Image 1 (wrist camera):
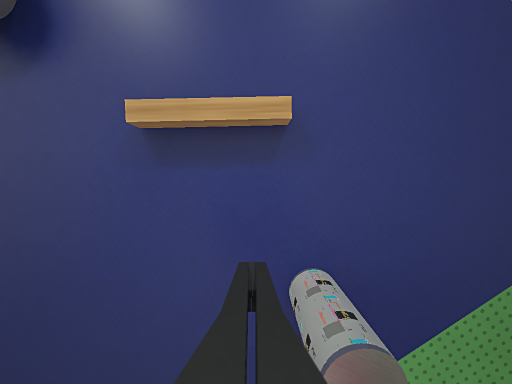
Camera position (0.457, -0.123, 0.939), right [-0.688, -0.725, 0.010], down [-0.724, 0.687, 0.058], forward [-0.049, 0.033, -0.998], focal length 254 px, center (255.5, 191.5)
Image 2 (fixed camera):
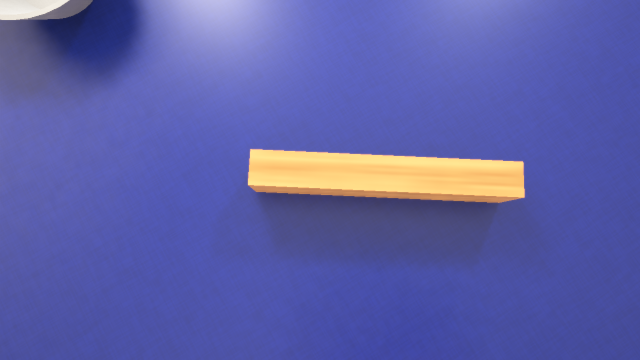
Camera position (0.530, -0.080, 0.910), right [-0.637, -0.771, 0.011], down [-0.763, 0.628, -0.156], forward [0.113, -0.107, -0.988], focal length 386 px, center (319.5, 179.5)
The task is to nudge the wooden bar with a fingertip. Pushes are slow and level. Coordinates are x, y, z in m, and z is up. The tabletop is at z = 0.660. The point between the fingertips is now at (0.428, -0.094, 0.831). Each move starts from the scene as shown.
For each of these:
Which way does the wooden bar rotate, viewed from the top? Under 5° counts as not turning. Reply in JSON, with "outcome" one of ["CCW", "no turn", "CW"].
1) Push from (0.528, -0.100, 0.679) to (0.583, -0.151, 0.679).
{"outcome": "CW"}
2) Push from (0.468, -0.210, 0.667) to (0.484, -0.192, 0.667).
{"outcome": "no turn"}
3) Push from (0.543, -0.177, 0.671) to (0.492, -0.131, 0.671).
{"outcome": "CW"}
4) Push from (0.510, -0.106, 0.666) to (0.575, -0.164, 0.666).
{"outcome": "CW"}
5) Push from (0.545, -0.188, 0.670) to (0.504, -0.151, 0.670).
{"outcome": "CW"}
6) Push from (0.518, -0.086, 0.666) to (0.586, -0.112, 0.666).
{"outcome": "CW"}
